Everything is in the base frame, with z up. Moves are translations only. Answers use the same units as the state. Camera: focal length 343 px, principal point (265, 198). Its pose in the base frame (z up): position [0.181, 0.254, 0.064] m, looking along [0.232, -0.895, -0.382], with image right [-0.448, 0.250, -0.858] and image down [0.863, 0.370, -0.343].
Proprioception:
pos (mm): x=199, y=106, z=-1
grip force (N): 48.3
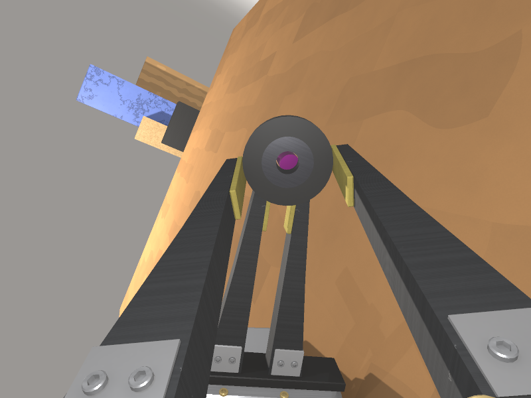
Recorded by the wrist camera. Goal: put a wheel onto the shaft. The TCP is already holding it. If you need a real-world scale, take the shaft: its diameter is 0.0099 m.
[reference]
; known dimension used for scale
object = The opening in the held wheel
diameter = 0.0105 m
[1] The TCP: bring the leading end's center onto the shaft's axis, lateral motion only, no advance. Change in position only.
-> x=2, y=1, z=-3
